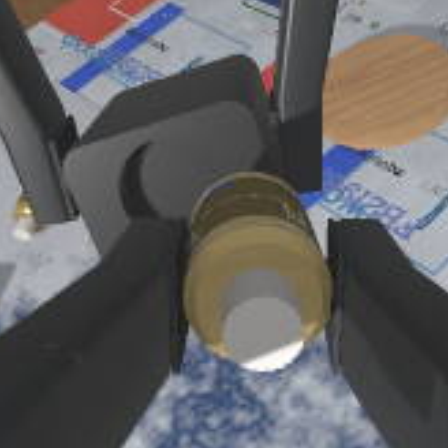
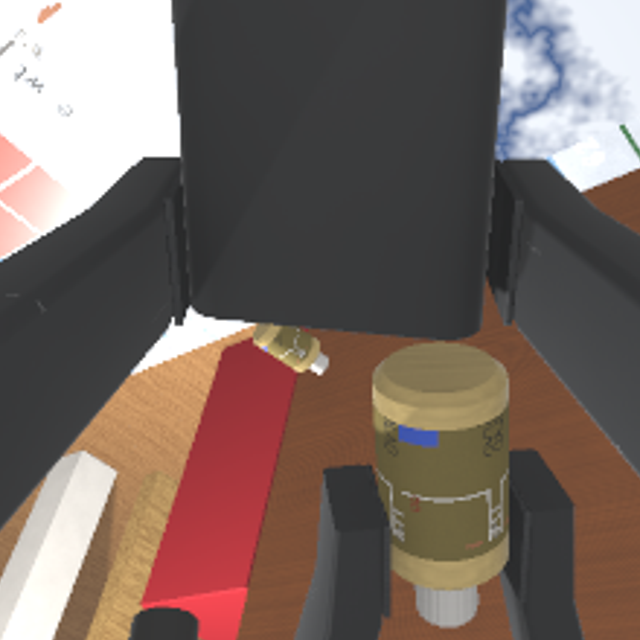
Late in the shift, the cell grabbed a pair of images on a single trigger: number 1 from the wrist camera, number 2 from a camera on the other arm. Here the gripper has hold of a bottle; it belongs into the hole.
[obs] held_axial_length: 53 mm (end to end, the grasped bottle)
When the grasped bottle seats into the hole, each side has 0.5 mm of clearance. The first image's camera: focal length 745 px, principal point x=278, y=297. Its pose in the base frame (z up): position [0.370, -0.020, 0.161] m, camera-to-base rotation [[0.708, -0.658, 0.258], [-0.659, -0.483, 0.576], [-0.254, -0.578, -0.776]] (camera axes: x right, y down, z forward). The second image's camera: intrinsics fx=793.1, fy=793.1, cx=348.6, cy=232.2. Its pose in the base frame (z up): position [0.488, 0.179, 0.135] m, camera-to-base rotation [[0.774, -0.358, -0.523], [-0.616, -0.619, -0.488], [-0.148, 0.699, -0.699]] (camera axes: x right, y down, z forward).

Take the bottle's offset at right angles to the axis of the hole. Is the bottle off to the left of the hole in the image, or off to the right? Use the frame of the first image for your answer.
It's off to the right.

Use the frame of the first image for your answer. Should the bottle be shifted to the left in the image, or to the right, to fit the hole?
It should be shifted to the left.

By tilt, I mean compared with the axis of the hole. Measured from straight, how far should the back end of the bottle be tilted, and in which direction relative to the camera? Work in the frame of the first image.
5°, away from the camera
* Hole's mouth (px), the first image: x=174, y=191
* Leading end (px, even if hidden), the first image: x=249, y=227
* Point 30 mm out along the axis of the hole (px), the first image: x=157, y=243
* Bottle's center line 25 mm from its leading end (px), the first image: x=255, y=268
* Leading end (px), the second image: x=439, y=366
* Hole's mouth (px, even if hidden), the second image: x=344, y=286
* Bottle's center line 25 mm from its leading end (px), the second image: x=442, y=484
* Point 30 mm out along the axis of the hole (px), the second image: x=342, y=435
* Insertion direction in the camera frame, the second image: [0.01, -0.94, -0.35]
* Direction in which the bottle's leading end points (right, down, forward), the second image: [-0.06, -0.96, -0.28]
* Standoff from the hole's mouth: 0.018 m
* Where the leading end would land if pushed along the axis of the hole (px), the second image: x=444, y=278
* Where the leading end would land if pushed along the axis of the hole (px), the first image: x=251, y=198
